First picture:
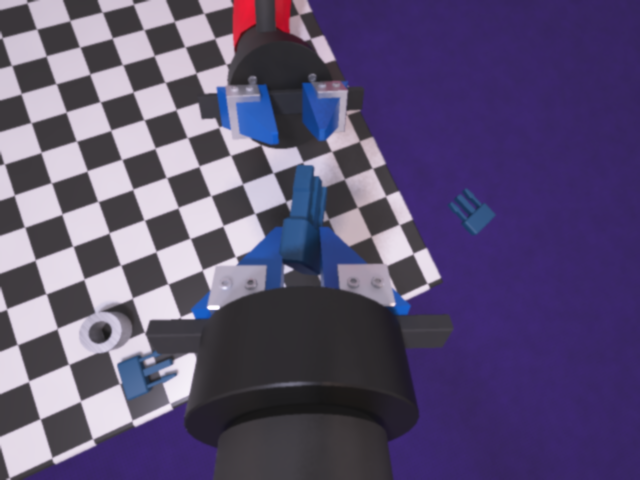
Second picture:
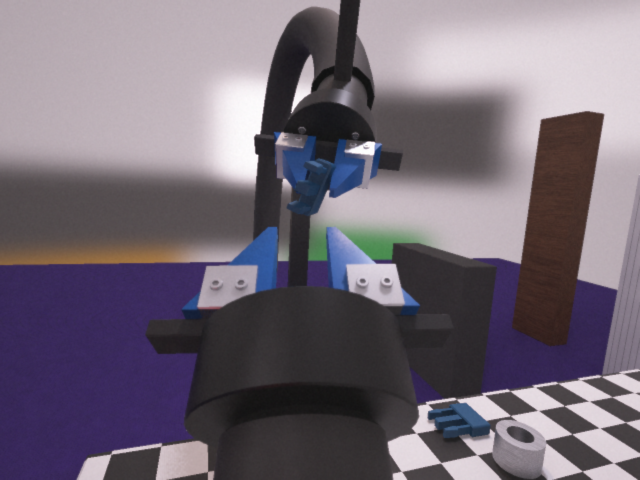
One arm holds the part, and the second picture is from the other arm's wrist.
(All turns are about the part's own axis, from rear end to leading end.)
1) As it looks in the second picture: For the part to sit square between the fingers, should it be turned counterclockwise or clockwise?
Counterclockwise
